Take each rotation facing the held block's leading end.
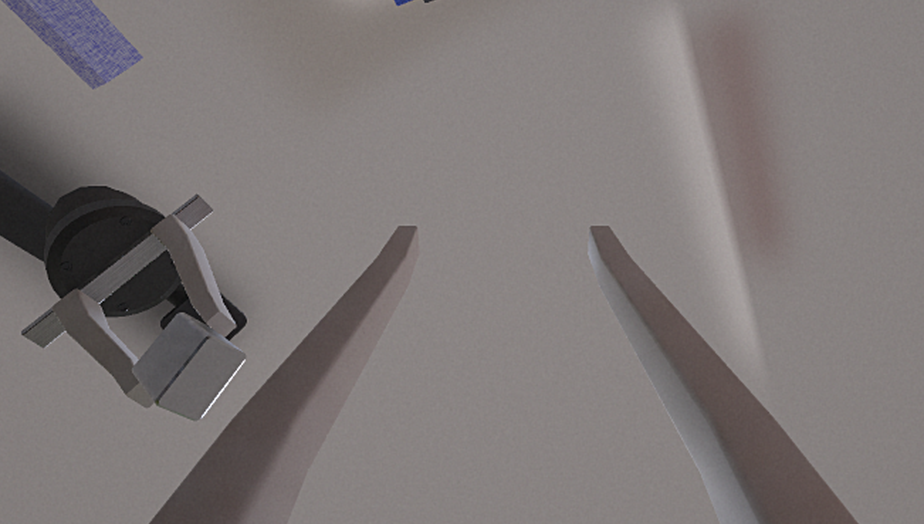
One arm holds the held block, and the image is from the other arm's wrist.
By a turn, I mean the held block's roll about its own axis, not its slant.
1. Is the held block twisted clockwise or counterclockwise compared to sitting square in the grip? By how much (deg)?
Counterclockwise, 8.5°
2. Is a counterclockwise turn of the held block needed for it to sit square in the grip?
No
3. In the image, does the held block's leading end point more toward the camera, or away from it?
Toward
